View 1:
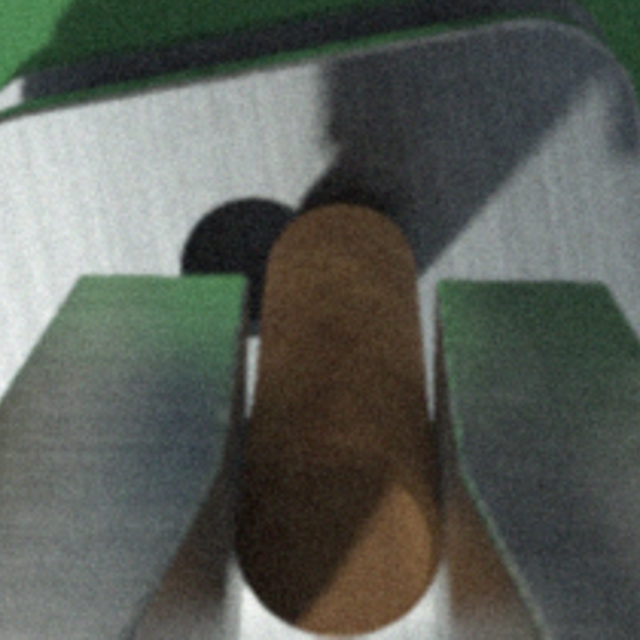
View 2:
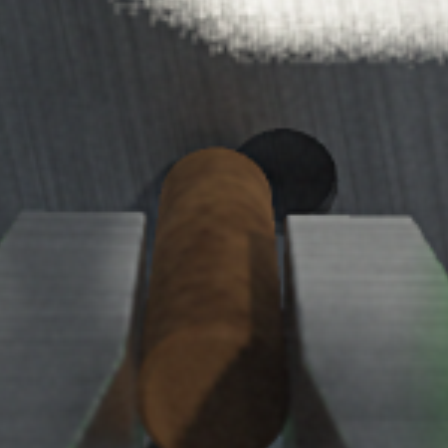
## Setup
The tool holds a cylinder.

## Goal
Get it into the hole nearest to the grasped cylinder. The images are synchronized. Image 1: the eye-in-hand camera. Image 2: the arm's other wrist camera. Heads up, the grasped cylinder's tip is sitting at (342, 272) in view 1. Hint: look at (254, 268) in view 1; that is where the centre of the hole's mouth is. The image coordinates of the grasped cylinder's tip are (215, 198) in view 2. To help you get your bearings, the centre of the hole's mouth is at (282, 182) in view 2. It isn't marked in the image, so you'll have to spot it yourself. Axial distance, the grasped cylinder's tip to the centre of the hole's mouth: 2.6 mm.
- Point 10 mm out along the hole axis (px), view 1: (245, 323)
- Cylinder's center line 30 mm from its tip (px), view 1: (339, 481)
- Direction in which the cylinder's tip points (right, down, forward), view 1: [0.01, -0.17, 0.99]
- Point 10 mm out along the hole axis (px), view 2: (287, 222)
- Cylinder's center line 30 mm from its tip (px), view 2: (213, 351)
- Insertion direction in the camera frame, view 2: [0.01, -0.17, 0.99]
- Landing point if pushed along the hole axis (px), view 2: (216, 189)
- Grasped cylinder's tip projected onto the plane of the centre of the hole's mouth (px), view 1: (342, 259)

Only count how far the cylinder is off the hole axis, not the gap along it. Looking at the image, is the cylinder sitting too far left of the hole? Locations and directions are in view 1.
No

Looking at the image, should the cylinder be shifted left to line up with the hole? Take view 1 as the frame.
Yes

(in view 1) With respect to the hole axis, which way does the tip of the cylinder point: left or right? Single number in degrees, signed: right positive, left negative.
0

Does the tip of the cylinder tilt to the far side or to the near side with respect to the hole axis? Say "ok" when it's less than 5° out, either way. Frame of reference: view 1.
ok

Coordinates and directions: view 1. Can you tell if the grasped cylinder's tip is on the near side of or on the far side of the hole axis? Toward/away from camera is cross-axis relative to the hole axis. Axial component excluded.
Near side

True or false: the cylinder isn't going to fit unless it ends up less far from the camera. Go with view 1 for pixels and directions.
False
